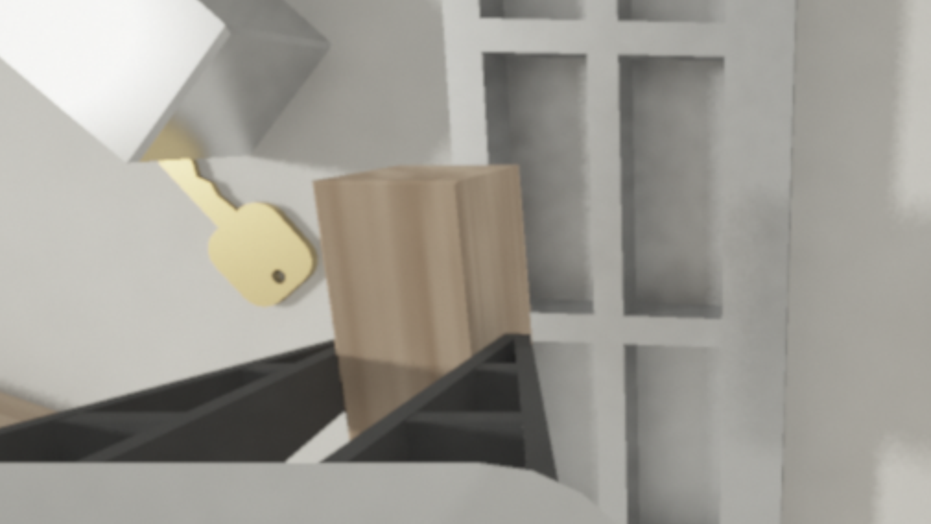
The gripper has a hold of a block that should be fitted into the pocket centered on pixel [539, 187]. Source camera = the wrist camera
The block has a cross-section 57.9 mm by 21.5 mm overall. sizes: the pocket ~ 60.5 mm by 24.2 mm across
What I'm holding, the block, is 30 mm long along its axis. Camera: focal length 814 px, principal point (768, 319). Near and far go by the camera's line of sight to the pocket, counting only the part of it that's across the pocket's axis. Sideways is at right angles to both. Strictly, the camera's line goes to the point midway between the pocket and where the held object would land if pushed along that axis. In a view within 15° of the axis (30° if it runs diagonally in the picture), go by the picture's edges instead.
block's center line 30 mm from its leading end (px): (407, 369)
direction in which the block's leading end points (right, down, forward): [0.00, -0.26, 0.97]
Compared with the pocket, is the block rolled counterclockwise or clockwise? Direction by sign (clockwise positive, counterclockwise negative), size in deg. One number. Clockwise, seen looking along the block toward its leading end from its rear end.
-1.3
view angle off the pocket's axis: 18.7°
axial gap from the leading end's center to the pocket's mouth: 42.6 mm
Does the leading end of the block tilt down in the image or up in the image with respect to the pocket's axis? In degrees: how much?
up, 2.3°
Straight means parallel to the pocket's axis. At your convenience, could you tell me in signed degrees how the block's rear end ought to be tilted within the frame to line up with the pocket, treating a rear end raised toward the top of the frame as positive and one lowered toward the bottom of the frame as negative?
+2.3°
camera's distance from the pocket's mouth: 20.1 cm
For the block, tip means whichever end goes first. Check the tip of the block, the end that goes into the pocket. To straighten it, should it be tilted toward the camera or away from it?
Toward the camera
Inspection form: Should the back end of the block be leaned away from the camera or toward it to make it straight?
The back end should be leaned 1.9° away from the camera.
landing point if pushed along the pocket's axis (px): (545, 278)
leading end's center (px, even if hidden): (475, 319)
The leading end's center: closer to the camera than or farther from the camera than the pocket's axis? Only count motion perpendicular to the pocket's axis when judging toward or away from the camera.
farther
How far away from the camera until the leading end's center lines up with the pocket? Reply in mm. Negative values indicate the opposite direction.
-8.2
